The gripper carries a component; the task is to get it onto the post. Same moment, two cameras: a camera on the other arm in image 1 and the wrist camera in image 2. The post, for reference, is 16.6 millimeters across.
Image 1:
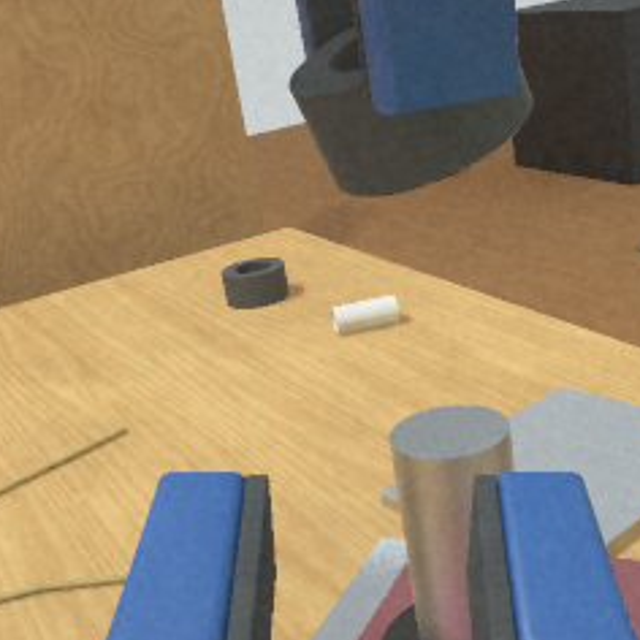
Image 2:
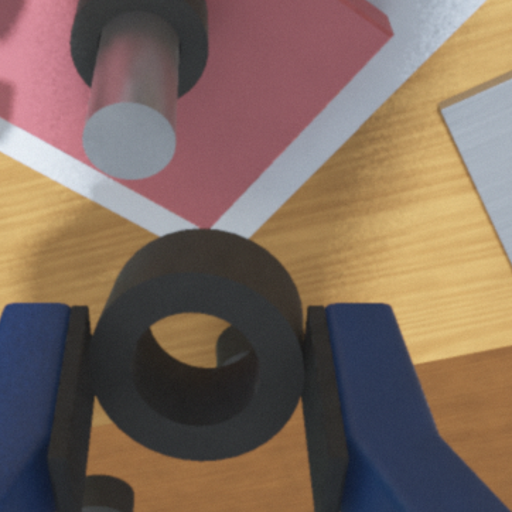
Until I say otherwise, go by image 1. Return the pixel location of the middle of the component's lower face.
[432, 140]
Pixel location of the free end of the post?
[449, 430]
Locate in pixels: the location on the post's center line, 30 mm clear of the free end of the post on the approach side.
[421, 218]
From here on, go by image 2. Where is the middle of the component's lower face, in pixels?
[205, 317]
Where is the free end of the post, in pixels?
[129, 142]
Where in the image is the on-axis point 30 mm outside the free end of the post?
[116, 254]
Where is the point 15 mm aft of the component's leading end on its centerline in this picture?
[194, 370]
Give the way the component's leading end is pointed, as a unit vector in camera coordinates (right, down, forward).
[0.10, -0.36, 0.93]
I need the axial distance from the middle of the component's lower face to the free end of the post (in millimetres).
37 mm
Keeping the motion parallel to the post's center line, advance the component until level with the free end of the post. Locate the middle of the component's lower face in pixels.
[204, 171]
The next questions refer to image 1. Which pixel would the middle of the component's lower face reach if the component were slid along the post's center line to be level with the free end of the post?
[463, 386]
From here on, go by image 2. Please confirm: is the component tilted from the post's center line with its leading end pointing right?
yes
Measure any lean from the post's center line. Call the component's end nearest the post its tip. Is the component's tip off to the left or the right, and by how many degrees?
The right, 7°
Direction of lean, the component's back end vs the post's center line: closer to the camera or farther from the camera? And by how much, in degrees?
closer, 17 degrees
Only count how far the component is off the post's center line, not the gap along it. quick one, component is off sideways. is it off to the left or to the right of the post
to the right
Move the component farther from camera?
No
